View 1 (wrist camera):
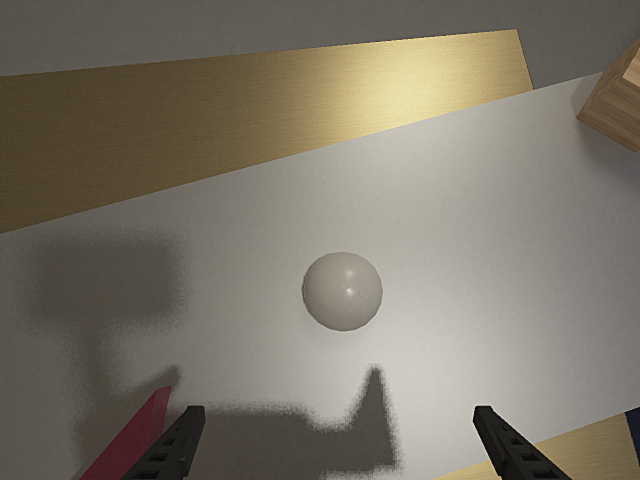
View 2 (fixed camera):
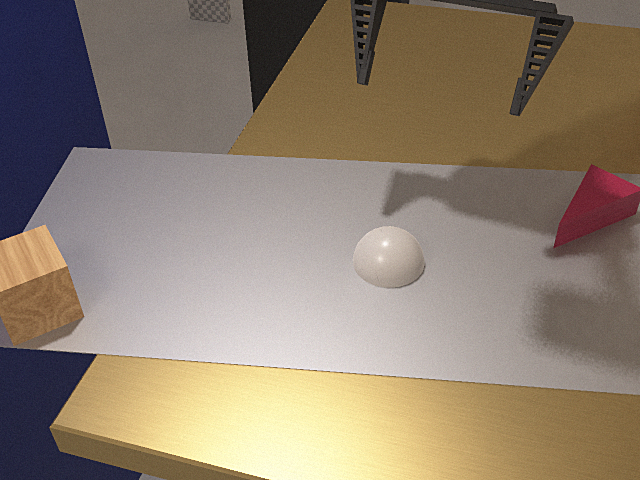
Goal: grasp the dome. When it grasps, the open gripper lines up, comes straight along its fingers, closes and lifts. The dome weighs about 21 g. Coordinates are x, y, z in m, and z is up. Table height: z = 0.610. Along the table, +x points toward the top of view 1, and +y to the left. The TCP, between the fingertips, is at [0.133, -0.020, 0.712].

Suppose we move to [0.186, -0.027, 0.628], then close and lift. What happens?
It slips out of the fingers as they lift.

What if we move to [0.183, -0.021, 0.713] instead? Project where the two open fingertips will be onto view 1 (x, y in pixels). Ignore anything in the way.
[216, 279] and [465, 280]
